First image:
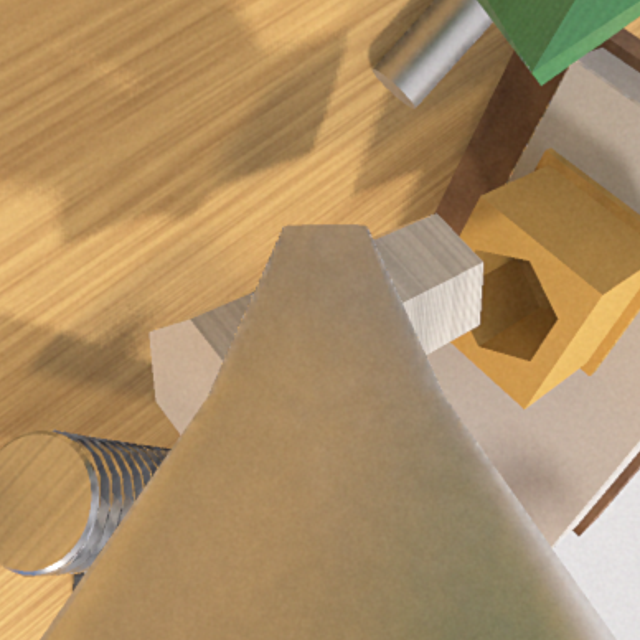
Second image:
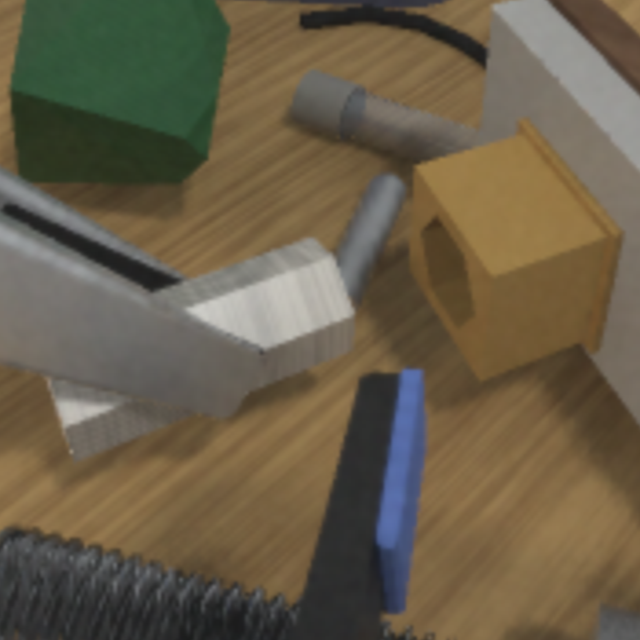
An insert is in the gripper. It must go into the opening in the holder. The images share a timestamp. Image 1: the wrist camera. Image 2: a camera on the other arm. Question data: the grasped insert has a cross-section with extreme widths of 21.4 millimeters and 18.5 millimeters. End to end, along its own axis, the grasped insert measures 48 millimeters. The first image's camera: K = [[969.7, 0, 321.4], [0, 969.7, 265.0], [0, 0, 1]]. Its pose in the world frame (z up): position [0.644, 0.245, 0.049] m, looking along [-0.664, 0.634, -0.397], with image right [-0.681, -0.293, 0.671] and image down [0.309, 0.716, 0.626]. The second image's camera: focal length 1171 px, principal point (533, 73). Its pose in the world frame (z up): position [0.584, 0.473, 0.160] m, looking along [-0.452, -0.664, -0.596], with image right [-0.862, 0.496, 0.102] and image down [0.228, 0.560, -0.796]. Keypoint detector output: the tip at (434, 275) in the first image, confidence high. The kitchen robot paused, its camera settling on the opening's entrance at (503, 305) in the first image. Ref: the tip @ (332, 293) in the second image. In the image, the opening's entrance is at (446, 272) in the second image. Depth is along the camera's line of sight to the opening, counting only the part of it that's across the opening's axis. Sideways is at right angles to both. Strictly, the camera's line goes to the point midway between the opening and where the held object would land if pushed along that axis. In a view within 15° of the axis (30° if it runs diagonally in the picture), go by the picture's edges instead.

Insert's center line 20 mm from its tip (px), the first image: (347, 318)
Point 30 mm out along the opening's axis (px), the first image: (394, 370)
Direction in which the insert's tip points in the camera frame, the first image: [0.71, -0.31, 0.64]
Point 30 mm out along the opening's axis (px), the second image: (284, 327)
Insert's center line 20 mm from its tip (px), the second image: (223, 334)
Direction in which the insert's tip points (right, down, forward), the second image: [0.85, -0.26, 0.45]
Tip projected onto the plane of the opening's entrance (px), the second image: (422, 263)
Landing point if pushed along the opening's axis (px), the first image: (496, 243)
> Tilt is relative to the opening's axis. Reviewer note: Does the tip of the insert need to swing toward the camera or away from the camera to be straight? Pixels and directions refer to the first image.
The tip needs to swing 2° away from the camera.
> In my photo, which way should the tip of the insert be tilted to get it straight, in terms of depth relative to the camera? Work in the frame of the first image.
Away from the camera
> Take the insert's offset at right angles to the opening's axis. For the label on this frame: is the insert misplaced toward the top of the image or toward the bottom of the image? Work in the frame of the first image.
Top
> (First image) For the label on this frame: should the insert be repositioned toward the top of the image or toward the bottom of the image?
Bottom
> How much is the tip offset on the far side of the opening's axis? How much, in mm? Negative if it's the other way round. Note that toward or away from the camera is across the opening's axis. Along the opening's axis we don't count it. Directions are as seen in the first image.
-6
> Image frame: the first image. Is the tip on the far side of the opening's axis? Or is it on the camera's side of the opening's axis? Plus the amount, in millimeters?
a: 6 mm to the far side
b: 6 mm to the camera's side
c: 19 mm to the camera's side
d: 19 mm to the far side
b
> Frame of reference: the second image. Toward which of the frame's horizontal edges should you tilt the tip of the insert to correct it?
Toward the bottom edge
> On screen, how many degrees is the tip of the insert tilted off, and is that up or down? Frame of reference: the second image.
2°, up
